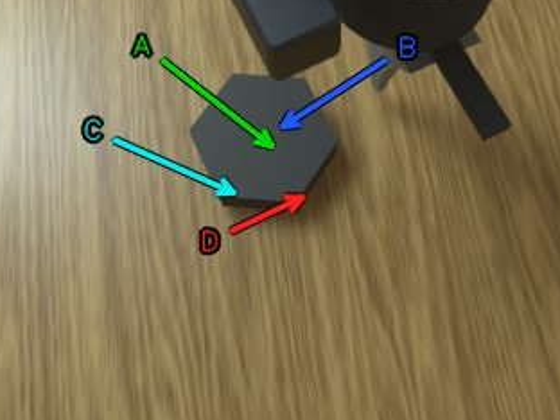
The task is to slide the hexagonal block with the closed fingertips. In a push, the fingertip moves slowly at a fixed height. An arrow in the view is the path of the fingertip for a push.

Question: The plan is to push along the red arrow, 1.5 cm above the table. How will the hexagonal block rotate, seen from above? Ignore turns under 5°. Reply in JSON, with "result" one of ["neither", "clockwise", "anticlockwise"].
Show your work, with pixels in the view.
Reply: The push goes from (231, 230) to (301, 197).
In the view, it goes mostly right.
The center of mass is at (264, 141).
The push's line passes below the center of mass.
Pushing right, below the center of mass, turns it counterclockwise.
Answer: {"result": "anticlockwise"}
